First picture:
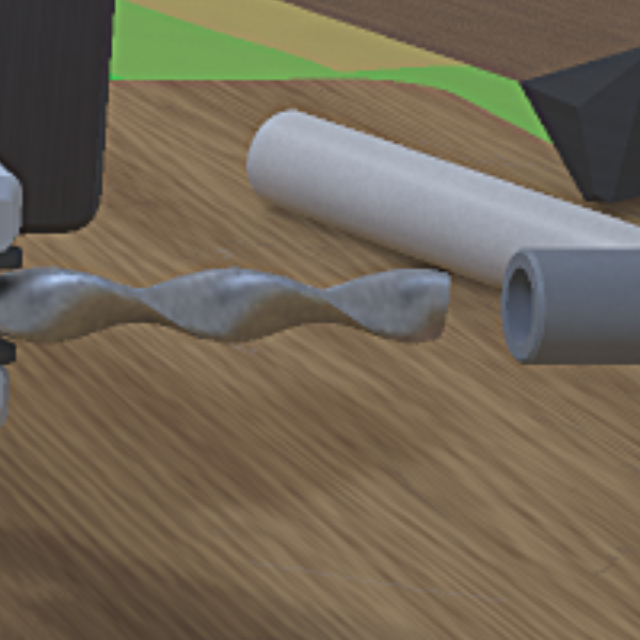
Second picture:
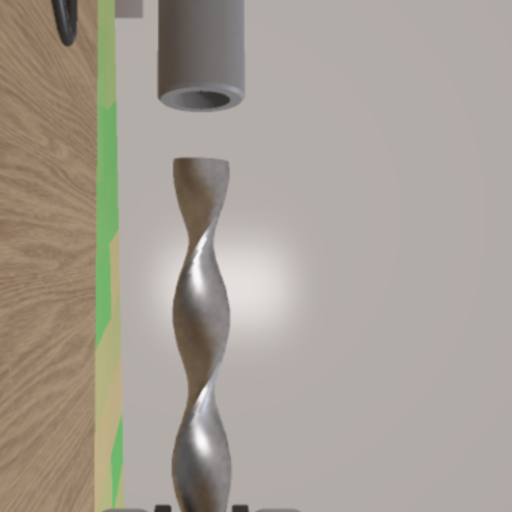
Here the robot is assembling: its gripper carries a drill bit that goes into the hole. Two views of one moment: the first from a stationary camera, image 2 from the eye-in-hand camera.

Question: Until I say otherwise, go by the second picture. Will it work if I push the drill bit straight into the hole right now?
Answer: Yes. It's lined up and straight, so guide it straight in.
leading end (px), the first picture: [442, 306]
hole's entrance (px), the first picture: [519, 306]
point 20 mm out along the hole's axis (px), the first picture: [296, 306]
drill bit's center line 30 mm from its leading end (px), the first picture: [100, 305]
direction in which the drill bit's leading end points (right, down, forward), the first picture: [0.96, 0.01, 0.26]
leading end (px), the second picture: [201, 160]
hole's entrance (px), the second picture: [201, 100]
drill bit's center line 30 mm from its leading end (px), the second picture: [201, 436]
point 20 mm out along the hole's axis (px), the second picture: [201, 275]
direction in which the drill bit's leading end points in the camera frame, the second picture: [0.00, -0.99, 0.15]
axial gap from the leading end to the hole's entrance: 7.0 mm
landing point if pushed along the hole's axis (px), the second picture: [201, 100]
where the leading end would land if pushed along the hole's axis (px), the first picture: [519, 306]
